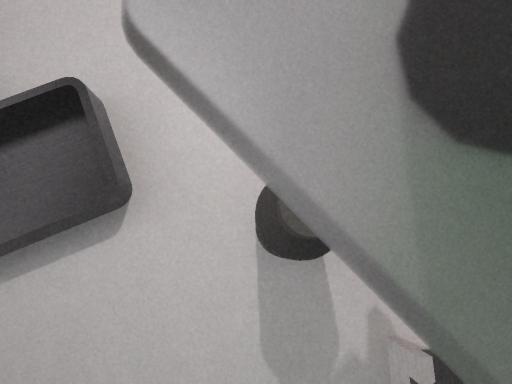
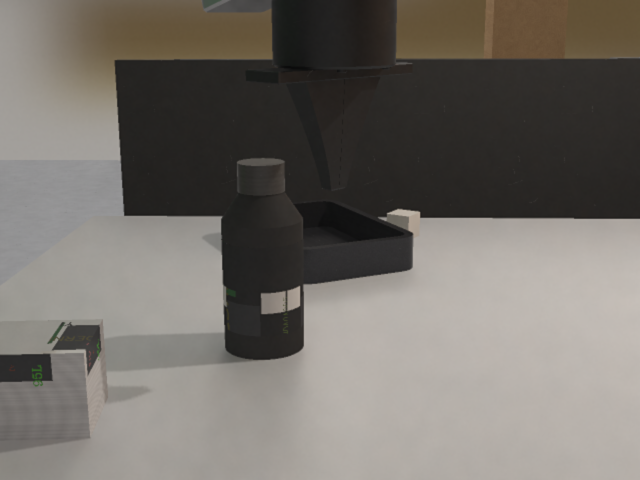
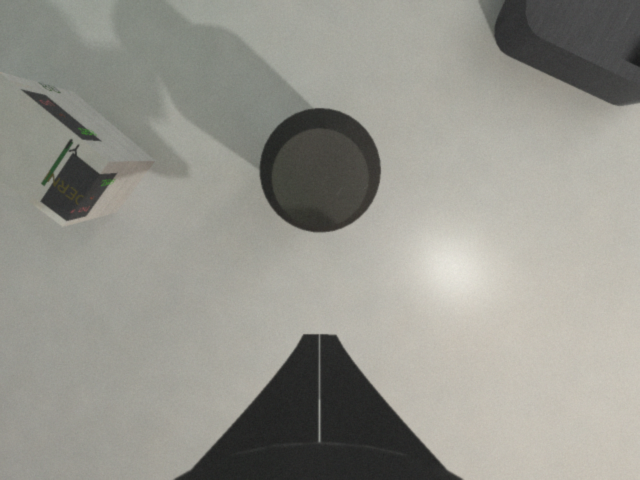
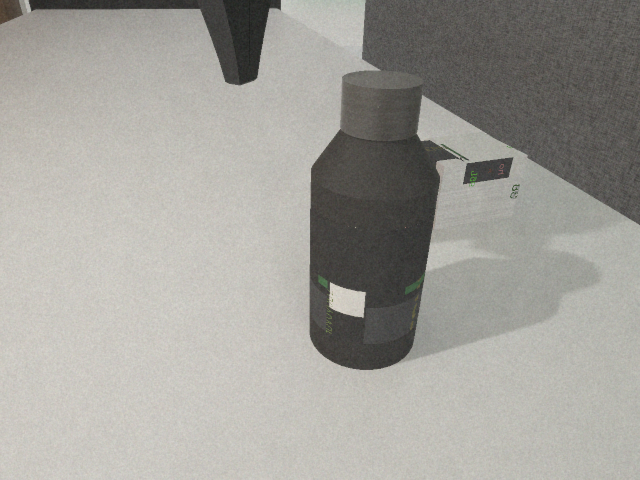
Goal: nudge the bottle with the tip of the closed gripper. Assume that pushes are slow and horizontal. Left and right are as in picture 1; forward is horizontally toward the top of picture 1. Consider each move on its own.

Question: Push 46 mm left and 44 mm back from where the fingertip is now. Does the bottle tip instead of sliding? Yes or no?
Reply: Yes

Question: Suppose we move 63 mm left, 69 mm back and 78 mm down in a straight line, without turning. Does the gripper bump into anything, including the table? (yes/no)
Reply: yes

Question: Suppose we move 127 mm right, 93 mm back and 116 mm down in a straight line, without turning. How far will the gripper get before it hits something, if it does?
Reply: About 180 mm

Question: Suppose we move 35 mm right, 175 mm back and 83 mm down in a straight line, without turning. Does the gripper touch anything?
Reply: Yes
